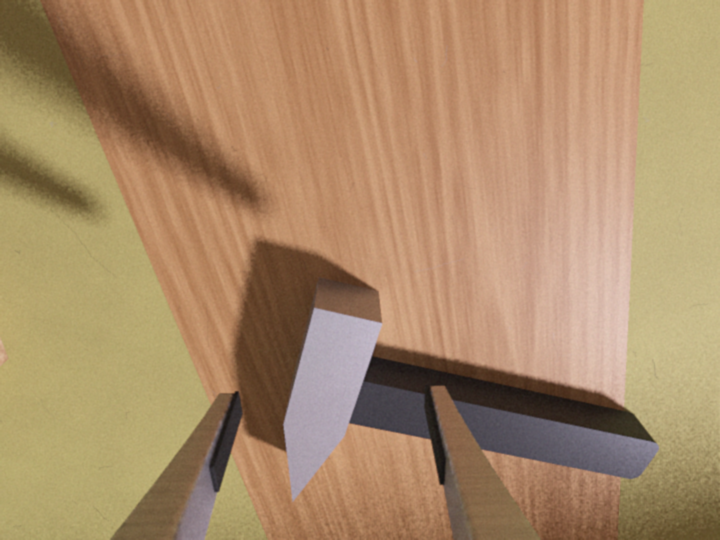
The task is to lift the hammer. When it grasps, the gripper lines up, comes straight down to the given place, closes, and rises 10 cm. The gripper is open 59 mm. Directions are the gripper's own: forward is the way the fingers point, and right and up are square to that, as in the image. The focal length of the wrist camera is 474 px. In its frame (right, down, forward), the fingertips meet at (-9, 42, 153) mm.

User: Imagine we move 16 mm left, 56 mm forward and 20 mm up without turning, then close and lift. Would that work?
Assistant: No.

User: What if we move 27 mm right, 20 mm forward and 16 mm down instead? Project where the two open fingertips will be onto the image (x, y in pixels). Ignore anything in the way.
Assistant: (331, 398) and (488, 393)

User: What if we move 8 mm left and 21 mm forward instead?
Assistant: (231, 362) and (394, 357)

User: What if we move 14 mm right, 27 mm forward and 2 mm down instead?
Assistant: (295, 355) and (452, 350)
